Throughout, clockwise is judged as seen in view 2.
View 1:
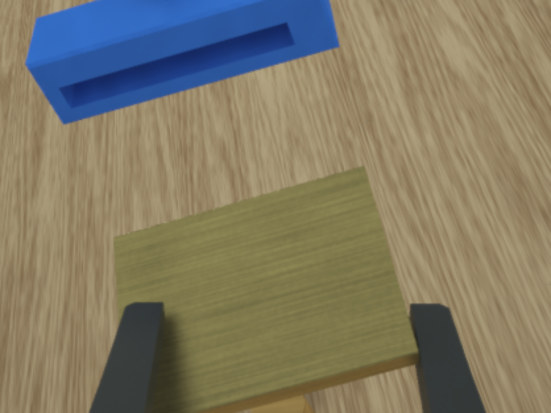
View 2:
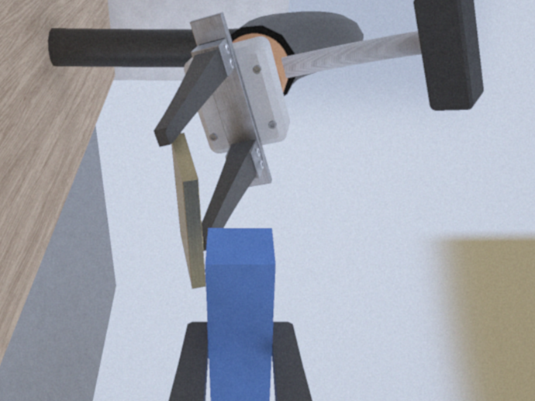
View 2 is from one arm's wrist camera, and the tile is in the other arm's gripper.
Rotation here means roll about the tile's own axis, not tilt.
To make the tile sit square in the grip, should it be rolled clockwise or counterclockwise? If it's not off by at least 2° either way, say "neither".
counterclockwise

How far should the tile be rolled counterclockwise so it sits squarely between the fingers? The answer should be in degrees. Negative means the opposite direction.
13

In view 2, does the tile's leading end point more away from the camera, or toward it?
toward

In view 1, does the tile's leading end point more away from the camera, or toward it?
away
